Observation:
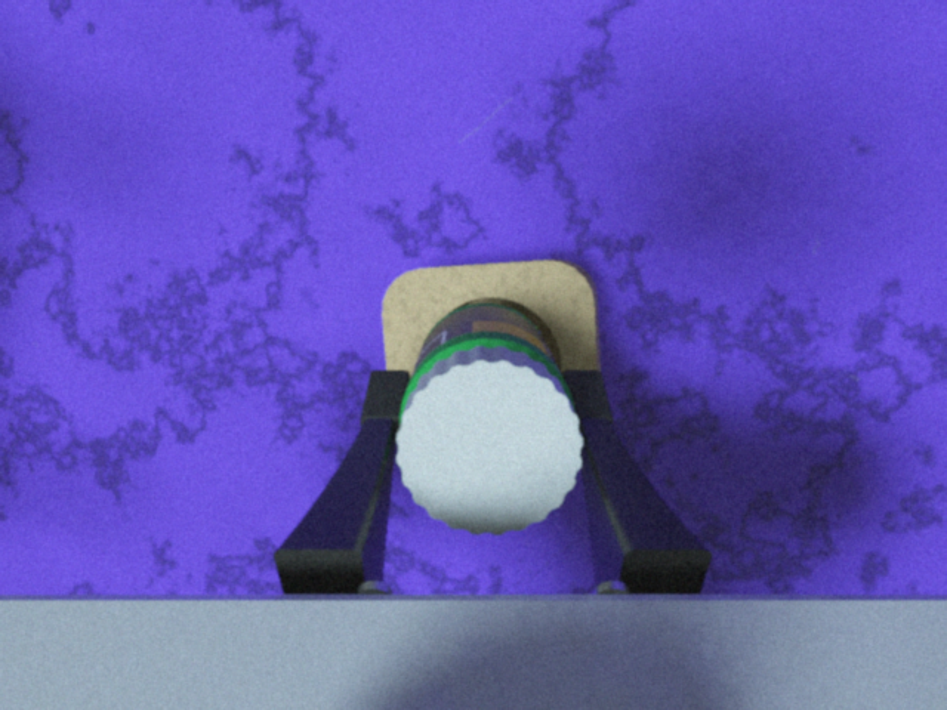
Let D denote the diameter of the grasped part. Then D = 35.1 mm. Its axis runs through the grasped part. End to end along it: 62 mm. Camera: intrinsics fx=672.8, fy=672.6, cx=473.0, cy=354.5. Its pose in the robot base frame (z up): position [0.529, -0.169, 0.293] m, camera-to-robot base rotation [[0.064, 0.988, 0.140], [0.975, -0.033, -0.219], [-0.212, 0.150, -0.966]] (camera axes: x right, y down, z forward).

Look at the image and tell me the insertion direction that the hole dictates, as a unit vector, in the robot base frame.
[0.00, 0.00, -1.00]

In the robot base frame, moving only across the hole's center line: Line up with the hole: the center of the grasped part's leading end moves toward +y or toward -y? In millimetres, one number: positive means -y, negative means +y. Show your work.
Move to the right ≈ 0.8 mm, along [0.07, 1.00, 0.00]
Move toward the bottom of the picture ≈ 1.2 mm, along [1.00, -0.07, 0.00]
y: 0.8 × 1.0 + 1.2 × -0.07 = 0.7 mm
=> -0.7

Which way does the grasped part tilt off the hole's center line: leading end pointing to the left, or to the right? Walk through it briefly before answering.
Leading end at (484, 366)
50 mm back along its center line: (488, 428)
If it were straight, that would be at (434, 409)
The difference has a component of 52.5 px to the right
At about 4.98 px/mm, that's 52.5 / 4.98 = 10.5 mm
Its back end leans asin(10.5 / 50) = 12° that way, so its leading end points to the left
=> left

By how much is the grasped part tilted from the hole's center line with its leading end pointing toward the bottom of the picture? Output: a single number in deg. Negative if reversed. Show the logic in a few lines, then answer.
Leading end at (484, 366)
50 mm back along its center line: (488, 428)
If it were straight, that would be at (434, 409)
The difference has a component of 18.5 px toward the bottom of the picture
At about 4.97 px/mm, that's 18.5 / 4.97 = 3.7 mm
Its back end leans asin(3.7 / 50) = 4° that way, so its leading end points toward the top of the picture
=> -4

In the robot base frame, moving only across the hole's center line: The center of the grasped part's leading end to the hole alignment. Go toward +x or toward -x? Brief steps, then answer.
Move to the right ≈ 0.8 mm, along [0.07, 1.00, 0.00]
Move toward the bottom of the picture ≈ 1.2 mm, along [1.00, -0.07, 0.00]
x: 0.8 × 0.07 + 1.2 × 1.0 = 1.3 mm
=> +x

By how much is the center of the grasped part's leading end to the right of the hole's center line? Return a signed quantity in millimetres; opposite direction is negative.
-0.8

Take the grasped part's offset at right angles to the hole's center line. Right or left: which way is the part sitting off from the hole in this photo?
left

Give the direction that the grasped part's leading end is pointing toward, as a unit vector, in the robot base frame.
[-0.09, -0.21, -0.97]
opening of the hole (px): (492, 366)
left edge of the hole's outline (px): (425, 364)
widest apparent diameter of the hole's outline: 138 px
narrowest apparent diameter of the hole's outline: 133 px
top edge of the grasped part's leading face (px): (484, 309)
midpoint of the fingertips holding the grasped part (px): (485, 381)
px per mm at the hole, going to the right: 3.5
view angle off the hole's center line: 14°
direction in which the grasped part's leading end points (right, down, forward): [0.00, -0.23, 0.97]
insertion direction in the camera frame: [0.21, -0.15, 0.97]

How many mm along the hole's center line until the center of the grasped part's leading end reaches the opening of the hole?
Unclear from nearly end-on: about 0 to 20 mm. A look from the side would help.
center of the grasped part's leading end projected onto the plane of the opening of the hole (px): (489, 362)
